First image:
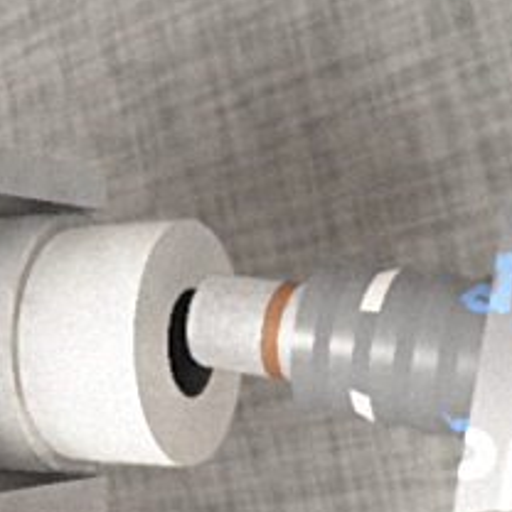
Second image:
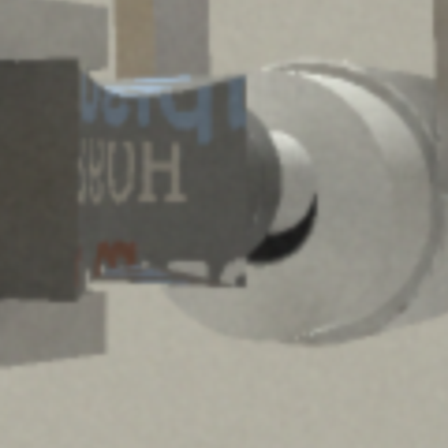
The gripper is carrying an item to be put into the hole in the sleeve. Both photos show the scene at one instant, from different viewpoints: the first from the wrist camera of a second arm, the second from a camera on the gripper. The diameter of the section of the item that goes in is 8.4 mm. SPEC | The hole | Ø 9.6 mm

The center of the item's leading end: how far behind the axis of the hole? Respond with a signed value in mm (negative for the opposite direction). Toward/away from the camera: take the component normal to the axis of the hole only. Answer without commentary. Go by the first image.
-1.8
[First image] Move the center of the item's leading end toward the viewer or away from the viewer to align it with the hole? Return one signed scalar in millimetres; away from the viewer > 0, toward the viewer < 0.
1.8
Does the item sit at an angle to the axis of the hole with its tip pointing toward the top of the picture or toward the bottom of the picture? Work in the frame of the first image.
up
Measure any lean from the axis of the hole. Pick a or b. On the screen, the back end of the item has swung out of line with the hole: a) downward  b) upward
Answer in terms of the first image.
a
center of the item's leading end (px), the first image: (208, 319)
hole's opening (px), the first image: (192, 342)
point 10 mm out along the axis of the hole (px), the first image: (296, 342)
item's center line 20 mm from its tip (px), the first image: (434, 352)
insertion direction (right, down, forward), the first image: [-0.82, 0.00, 0.58]
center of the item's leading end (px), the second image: (271, 182)
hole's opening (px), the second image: (258, 205)
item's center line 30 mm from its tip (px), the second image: (60, 180)
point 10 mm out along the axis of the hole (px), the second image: (213, 207)
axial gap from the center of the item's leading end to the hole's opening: 2.5 mm
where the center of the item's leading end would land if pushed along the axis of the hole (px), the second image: (281, 181)
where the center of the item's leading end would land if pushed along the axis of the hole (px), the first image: (183, 319)
